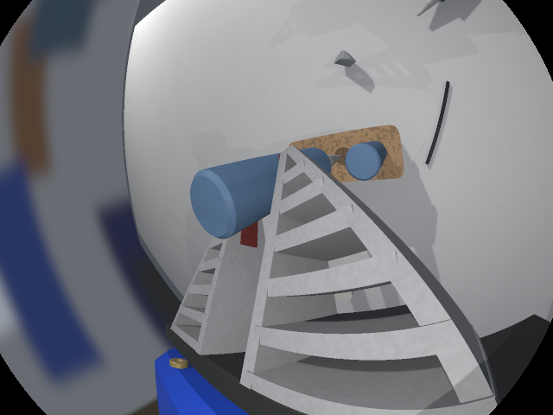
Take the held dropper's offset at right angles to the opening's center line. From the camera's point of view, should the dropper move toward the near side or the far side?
Toward the far side.
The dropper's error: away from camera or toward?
Toward the camera.
